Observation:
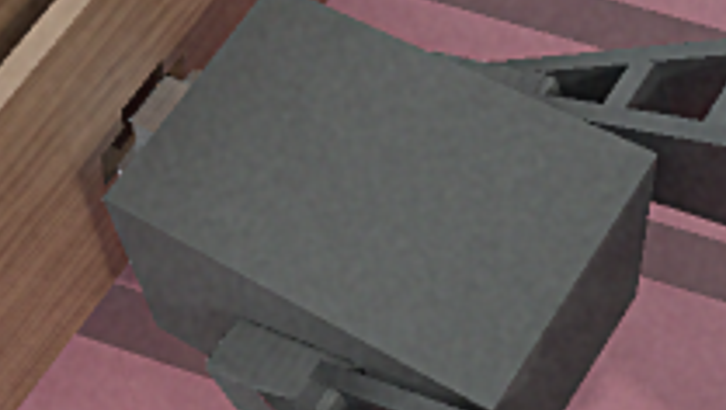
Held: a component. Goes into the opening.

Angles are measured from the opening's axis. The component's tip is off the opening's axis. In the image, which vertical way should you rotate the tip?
Up

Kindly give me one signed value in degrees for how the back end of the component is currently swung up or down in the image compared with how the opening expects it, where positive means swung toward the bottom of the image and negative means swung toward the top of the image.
-4°

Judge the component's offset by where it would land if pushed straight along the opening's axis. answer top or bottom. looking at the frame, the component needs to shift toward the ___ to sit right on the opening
top

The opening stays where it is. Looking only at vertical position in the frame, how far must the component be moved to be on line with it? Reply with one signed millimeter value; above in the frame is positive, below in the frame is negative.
+0.9 mm

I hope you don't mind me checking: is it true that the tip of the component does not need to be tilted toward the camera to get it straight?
No

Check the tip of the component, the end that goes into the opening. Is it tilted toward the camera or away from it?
Away from it

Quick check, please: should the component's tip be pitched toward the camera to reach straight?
Yes
